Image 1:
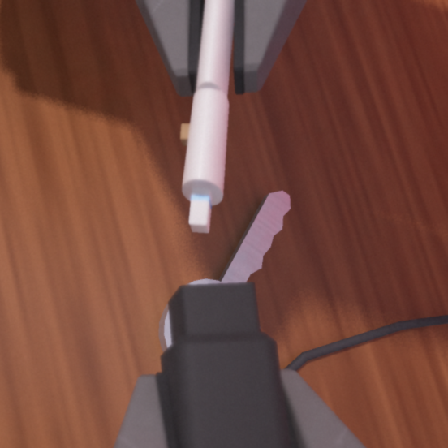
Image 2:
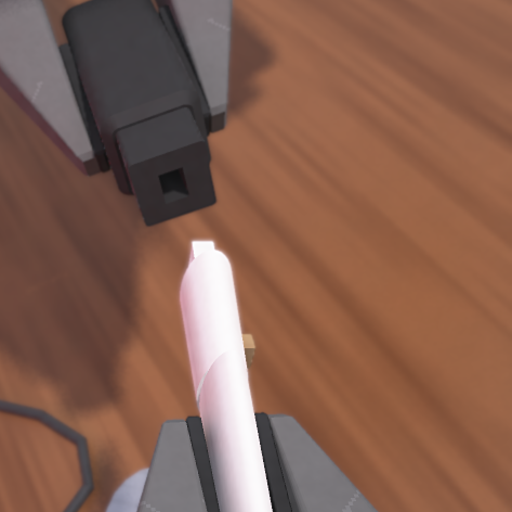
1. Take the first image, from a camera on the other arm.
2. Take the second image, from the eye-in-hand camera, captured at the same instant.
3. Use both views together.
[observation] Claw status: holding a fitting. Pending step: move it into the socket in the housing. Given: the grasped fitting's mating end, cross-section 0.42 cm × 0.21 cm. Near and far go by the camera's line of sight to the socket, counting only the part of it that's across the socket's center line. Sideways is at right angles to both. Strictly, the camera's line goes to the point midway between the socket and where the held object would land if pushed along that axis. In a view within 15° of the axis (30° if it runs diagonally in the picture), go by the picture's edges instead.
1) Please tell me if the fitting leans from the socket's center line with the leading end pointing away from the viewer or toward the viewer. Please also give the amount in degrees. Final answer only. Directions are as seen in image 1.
Away, 2.0 degrees

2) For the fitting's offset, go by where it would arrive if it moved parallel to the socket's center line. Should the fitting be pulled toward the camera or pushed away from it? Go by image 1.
pulled

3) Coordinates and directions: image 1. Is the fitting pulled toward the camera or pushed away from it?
pushed

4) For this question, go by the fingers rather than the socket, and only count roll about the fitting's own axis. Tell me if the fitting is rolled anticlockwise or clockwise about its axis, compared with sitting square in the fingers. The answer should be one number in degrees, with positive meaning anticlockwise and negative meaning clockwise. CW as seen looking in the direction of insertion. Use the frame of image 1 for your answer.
-0.1

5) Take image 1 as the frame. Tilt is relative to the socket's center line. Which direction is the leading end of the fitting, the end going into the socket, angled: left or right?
left

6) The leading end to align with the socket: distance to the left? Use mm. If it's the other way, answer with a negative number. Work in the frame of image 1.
0

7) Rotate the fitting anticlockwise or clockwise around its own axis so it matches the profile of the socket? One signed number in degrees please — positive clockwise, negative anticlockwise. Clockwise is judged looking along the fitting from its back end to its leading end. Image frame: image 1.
-15.8

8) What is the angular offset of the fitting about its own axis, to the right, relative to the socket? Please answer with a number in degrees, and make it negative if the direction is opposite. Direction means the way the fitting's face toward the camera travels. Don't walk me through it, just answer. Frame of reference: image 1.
-15.8

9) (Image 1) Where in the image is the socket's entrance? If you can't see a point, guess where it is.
(208, 293)

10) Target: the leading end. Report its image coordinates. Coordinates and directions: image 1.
(199, 228)

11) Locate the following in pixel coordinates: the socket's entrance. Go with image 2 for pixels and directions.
(174, 185)

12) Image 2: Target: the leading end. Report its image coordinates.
(200, 254)

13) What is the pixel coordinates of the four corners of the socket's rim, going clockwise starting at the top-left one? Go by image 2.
(158, 175), (182, 167), (189, 195), (165, 203)

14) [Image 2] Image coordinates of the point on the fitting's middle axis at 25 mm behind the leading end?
(234, 470)

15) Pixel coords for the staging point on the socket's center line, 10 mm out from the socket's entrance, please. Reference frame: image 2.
(201, 253)

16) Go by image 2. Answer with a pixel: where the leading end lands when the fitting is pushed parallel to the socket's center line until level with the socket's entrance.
(176, 196)

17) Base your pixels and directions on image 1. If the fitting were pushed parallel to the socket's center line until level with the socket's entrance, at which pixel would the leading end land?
(206, 296)
